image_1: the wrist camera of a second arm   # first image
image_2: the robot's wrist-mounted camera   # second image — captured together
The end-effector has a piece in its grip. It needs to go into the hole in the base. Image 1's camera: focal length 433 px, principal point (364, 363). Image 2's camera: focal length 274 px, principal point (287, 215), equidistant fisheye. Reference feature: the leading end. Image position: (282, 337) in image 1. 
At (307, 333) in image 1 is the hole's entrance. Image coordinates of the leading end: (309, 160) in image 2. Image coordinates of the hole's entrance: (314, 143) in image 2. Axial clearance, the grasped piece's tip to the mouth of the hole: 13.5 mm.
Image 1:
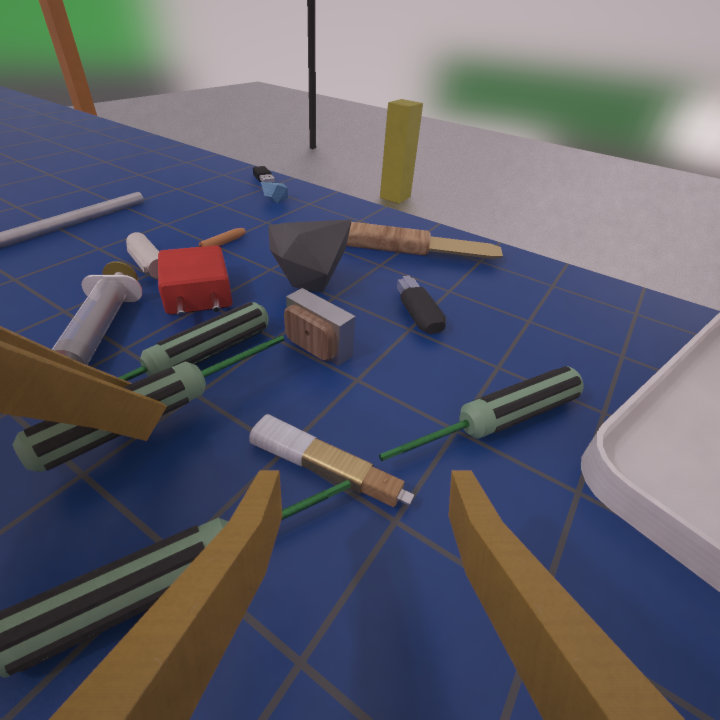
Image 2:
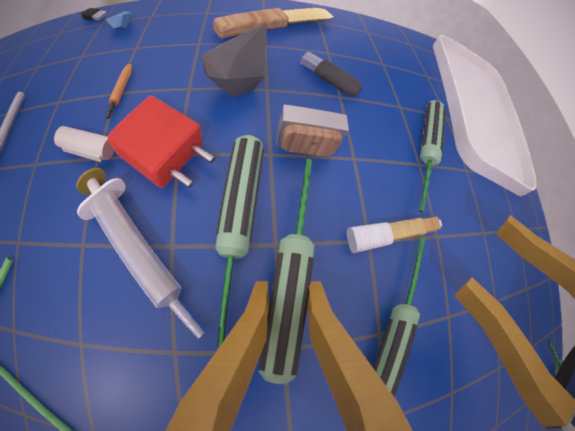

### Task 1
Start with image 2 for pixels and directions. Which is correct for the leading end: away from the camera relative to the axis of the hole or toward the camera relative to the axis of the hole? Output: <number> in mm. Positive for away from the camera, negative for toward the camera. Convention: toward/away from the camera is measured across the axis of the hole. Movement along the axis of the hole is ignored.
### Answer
-3.5

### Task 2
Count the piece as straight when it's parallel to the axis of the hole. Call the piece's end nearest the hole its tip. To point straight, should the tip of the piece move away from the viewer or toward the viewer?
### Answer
toward

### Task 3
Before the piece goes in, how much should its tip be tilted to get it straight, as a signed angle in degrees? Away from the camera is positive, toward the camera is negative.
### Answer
-2°

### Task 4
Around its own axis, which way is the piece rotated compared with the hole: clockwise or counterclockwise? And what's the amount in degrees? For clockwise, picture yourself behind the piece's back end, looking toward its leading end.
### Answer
Hard to tell from this view: somewhere between 29 deg clockwise and 12 deg counterclockwise. A closer look or another angle would help.

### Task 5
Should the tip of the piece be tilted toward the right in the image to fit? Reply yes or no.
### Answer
no
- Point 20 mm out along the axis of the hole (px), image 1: (279, 351)
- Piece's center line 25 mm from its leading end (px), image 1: (239, 357)
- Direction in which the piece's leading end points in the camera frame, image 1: [0.73, -0.41, 0.55]
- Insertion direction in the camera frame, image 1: [0.63, -0.48, 0.61]
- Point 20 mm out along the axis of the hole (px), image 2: (315, 173)
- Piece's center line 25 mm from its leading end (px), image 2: (303, 200)
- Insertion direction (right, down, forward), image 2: [0.02, -0.94, 0.33]
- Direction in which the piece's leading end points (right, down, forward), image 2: [0.15, -0.92, 0.36]
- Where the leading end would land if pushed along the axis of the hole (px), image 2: (308, 140)
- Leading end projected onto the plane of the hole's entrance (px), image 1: (301, 326)

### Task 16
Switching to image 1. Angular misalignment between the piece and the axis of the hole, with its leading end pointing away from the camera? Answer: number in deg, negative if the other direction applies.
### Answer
-5

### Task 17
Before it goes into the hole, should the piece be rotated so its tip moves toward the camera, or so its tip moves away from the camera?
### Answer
It should be rotated so its tip moves away from the camera.
